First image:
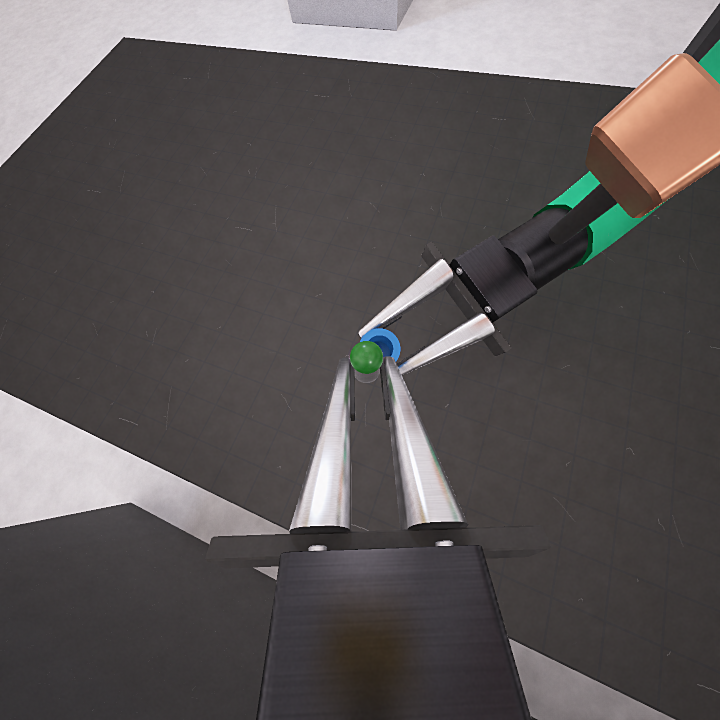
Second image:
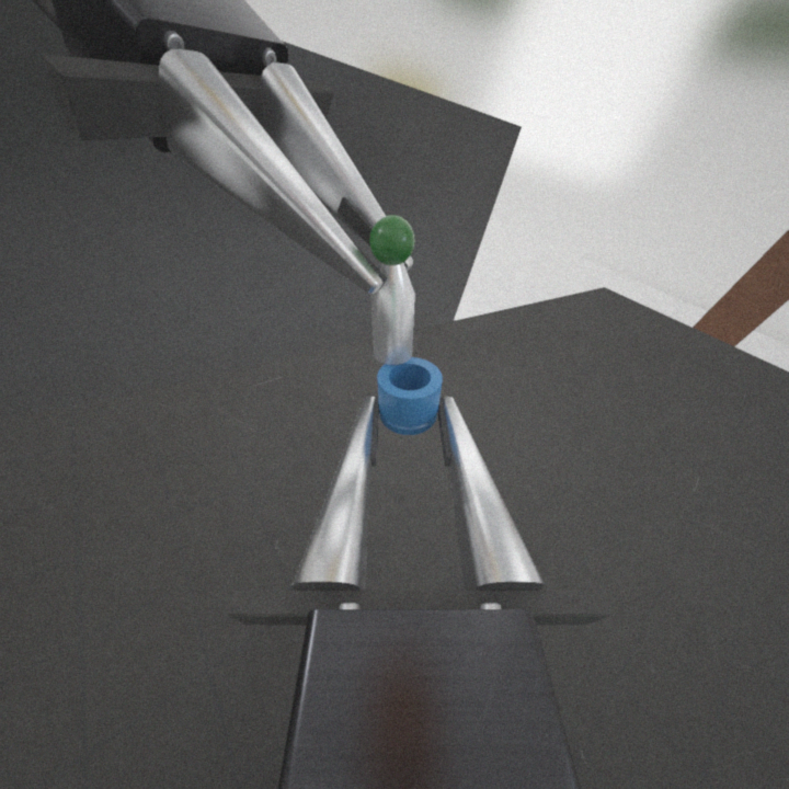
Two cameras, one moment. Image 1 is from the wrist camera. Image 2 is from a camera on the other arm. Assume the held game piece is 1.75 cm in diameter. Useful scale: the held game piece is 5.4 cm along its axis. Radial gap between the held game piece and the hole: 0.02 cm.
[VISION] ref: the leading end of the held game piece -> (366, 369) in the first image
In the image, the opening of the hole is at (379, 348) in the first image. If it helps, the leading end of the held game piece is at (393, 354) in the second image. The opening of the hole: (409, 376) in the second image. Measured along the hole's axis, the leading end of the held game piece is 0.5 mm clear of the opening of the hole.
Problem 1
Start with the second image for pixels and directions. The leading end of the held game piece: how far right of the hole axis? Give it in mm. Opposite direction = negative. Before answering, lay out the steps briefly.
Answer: Leading end at (393, 354), hole at (409, 376)
Gap along the axis ≈ 0.5 mm
Pushed straight in, it lands at (393, 355)
Its miss has a component of 16.9 px left
Scale that way ≈ 2.27 px/mm
Offset = 16.9 / 2.27 = 7.4 mm
Final answer: -7.4

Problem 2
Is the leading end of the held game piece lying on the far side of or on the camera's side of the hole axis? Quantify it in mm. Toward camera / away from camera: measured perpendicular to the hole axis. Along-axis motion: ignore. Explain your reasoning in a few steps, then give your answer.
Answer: The second image: leading end at (393, 354), hole at (409, 376)
The first image: leading end at (366, 369), hole at (379, 348)
Let g be the gap along the axis, d the offset away from the second image's camera, and s the offset to the right in the second image
s ≈ -7.4 mm
In the second image it looks 9.6 mm out along the axis: 0.77 g + 0.63 d + 0.02 s = 9.6
In the first image it looks -15.7 mm out along the axis: 0.24 g - 0.77 d + 0.59 s = -15.7
Solving: g = 0.5 mm, d = 14.9 mm
Final answer: far side, 14.9 mm
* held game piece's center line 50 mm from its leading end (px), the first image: (366, 356)
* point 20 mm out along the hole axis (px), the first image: (382, 340)
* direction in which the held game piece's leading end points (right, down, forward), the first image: [0.02, 0.13, 0.99]
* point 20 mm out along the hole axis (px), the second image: (411, 334)
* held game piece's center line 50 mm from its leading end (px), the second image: (392, 229)
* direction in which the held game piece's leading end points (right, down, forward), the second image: [0.00, 0.74, 0.67]
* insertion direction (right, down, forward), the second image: [0.00, 0.71, 0.70]
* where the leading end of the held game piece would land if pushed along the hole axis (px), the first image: (366, 369)

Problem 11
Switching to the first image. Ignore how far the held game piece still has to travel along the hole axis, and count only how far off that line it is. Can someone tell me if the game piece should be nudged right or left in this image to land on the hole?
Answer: It should be nudged right.
